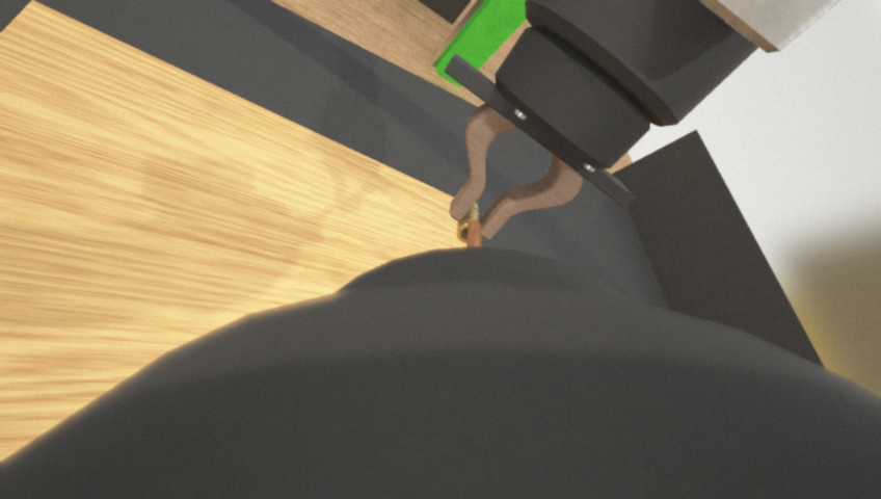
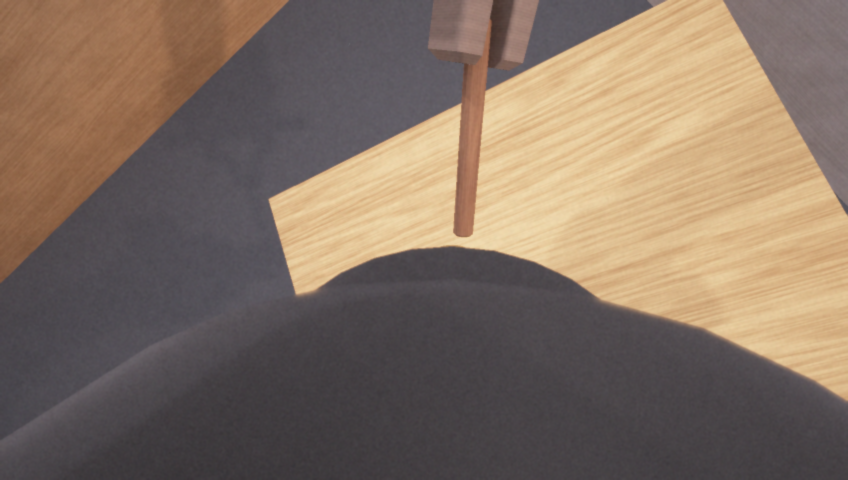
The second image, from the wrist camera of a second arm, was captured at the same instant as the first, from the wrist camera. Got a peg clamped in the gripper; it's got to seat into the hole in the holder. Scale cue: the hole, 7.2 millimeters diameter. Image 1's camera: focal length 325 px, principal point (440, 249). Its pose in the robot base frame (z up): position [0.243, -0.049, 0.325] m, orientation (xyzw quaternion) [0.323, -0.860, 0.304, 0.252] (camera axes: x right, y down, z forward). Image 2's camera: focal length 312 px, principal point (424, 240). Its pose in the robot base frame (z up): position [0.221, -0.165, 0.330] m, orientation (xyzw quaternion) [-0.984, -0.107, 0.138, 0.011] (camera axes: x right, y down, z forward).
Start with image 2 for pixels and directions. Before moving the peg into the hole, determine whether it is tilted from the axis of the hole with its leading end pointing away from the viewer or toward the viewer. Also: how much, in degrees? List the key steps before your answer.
If it were straight, the peg would be seen about 75° from end-on
It's seen about 71° from end-on
Its tail end leans 75 - 71 = 4° toward the viewer, so its leading end points away from the viewer
Answer: away, 4 degrees
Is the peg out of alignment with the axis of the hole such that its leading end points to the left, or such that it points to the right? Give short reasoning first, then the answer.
Leading end at (462, 234)
30 mm back along its center line: (471, 126)
If it were straight, that would be at (465, 127)
The difference has a component of 5.2 px to the right
At about 3.8 px/mm, that's 5.2 / 3.8 = 1.4 mm
Its tail end leans asin(1.4 / 30) = 3° that way, so its leading end points to the left
Answer: left
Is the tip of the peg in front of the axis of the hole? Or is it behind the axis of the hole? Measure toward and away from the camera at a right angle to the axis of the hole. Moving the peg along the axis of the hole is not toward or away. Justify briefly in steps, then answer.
Image 2: leading end at (462, 234), hole at (452, 249)
Image 1: leading end at (474, 225), hole at (467, 234)
Let g be the gap along the axis, d the offset away from image 2's camera, and s the offset to the right in image 2
s ≈ 3.1 mm
In image 2 it looks 4.4 mm out along the axis: 0.95 g + 0.3 d = 4.4
In image 1 it looks 2.7 mm across the axis (right is positive): -0.57 d - 0.82 s = 2.7
Solving: g = 7.5 mm, d = -9.2 mm
Answer: in front
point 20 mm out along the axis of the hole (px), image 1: (466, 257)
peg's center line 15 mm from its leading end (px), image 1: (474, 240)
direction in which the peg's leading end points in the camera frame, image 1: [0.09, -0.48, 0.87]
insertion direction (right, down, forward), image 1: [0.09, -0.55, 0.83]
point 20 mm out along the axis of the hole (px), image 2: (453, 188)
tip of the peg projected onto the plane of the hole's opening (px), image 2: (462, 258)
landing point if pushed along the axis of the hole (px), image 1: (474, 217)
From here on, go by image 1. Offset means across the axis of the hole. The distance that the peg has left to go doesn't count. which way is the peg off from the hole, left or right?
right
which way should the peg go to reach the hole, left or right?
left
